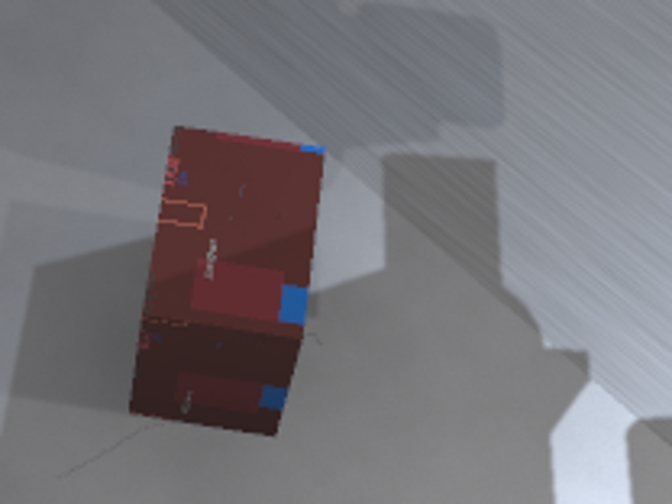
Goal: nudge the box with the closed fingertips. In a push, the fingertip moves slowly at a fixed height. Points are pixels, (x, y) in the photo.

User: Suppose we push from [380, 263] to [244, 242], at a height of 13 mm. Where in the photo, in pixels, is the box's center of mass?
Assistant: [225, 283]

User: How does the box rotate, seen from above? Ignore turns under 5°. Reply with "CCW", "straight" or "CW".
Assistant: CCW
